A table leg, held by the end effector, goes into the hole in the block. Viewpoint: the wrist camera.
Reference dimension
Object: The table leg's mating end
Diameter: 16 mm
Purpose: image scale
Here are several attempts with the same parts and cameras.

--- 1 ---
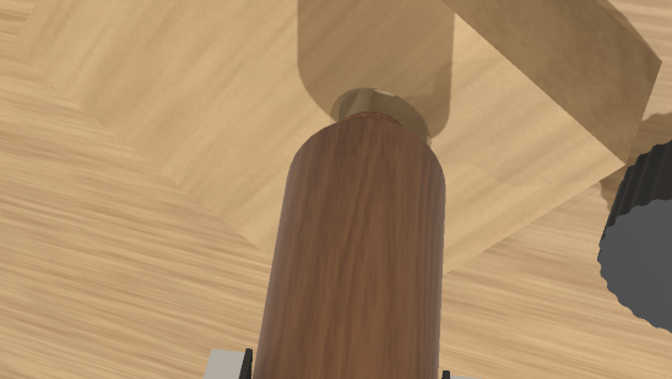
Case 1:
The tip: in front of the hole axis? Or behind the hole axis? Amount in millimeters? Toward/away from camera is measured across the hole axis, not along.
0.2 mm behind
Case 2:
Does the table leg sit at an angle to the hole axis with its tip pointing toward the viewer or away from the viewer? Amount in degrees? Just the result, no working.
23° away
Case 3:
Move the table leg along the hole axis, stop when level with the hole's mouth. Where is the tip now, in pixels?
[379, 132]

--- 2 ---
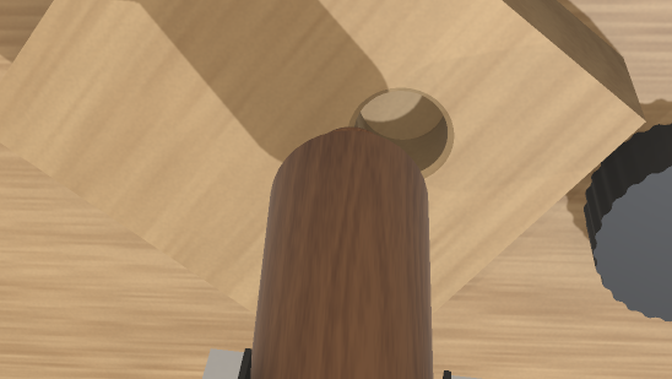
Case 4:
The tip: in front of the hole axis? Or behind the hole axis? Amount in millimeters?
2.7 mm behind
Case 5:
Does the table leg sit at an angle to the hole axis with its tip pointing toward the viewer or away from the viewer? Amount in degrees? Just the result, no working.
4° away
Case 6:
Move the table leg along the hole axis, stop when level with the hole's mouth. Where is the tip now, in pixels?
[353, 145]

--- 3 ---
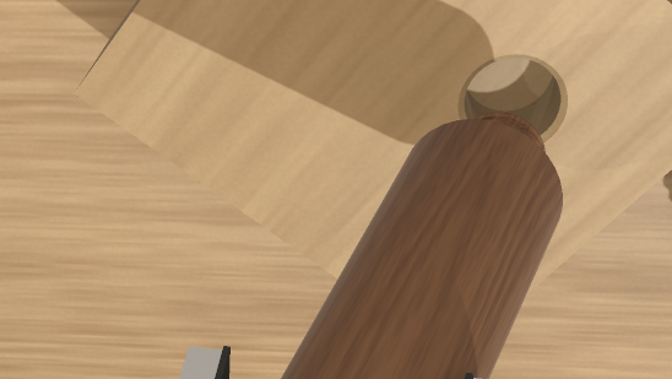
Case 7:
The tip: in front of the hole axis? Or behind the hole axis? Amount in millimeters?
2.4 mm behind
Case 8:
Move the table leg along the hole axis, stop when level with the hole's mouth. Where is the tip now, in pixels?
[498, 119]
